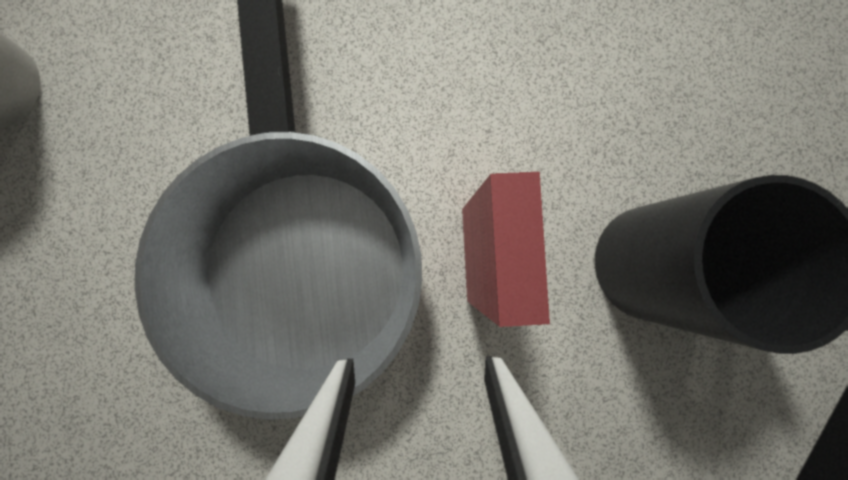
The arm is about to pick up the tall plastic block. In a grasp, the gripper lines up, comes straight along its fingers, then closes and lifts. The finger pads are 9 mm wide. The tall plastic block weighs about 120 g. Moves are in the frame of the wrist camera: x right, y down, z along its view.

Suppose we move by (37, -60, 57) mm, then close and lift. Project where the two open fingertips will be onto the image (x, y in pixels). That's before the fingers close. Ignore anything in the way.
(462, 189) and (546, 188)

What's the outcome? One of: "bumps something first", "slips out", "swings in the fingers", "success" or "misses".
success
